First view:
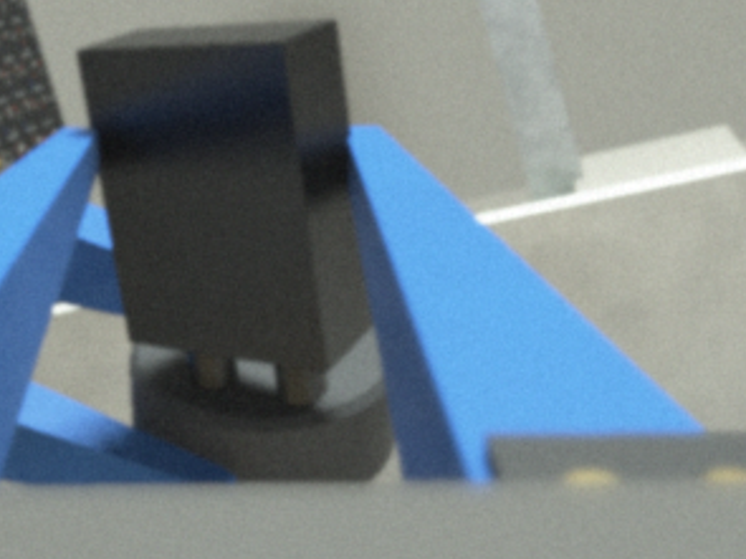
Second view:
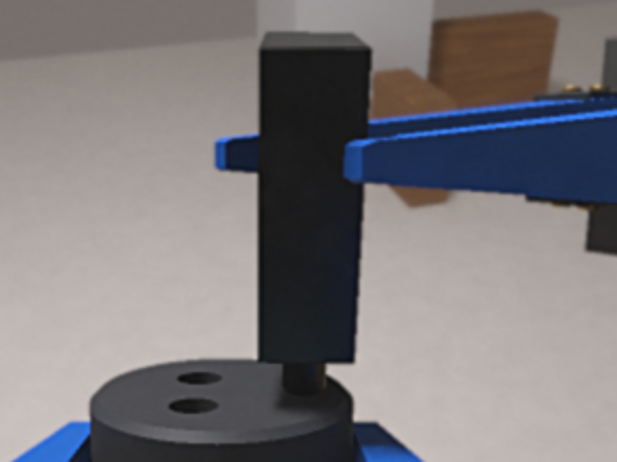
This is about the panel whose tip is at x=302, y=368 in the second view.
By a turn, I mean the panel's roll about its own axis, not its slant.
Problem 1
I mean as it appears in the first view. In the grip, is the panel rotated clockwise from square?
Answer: yes
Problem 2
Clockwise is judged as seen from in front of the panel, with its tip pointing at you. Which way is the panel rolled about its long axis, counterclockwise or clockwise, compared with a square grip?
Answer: counterclockwise
